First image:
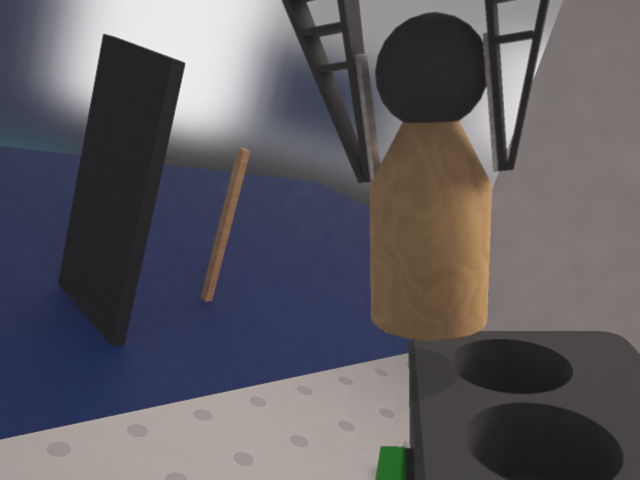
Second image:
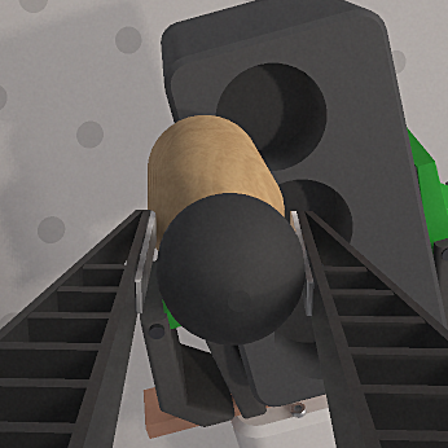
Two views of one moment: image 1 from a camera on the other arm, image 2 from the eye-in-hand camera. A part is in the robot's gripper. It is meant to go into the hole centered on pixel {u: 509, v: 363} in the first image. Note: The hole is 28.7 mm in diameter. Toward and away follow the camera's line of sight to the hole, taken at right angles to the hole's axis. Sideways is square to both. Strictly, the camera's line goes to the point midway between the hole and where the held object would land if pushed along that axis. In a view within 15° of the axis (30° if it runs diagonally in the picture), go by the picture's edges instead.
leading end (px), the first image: [428, 319]
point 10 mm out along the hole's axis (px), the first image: [511, 326]
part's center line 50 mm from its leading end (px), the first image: [430, 103]
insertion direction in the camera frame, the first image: [0.05, 0.96, 0.27]
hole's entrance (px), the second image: [271, 118]
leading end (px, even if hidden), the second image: [203, 169]
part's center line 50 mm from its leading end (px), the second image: [225, 251]
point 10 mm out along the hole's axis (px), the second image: [278, 128]
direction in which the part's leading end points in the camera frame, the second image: [-0.05, -0.20, 0.98]
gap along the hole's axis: 13 mm
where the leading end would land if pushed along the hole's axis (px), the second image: [199, 152]
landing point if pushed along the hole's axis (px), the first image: [428, 370]
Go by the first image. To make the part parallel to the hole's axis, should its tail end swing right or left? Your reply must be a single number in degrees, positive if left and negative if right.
0.7
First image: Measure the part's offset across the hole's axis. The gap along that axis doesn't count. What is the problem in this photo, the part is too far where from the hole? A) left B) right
A
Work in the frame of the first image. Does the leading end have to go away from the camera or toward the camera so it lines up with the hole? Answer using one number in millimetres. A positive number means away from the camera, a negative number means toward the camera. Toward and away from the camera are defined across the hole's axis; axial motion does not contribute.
6
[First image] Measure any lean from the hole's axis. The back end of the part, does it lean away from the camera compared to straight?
Yes
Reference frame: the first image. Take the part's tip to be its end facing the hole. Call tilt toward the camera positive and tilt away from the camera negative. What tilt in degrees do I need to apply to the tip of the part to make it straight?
-2.5°
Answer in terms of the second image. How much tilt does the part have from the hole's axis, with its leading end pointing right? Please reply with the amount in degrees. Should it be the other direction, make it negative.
-1.3
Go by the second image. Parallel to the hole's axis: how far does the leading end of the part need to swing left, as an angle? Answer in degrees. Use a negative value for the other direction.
-1.3
